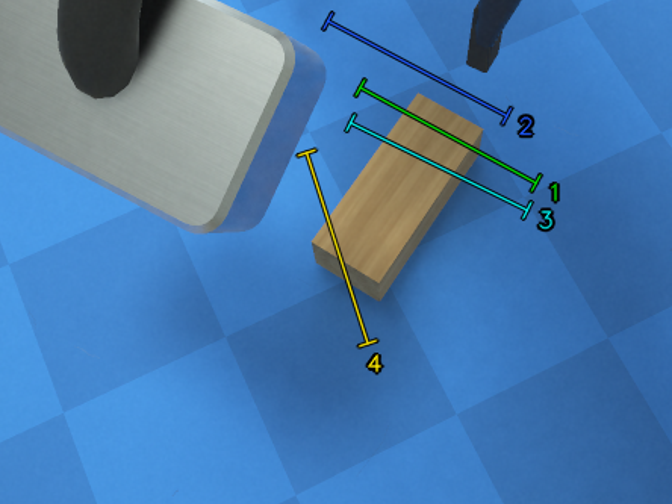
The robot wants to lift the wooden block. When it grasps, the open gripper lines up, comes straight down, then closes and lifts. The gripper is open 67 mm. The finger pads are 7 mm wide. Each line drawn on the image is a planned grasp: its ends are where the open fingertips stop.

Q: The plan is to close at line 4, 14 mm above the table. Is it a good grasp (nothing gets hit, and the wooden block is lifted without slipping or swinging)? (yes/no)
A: no
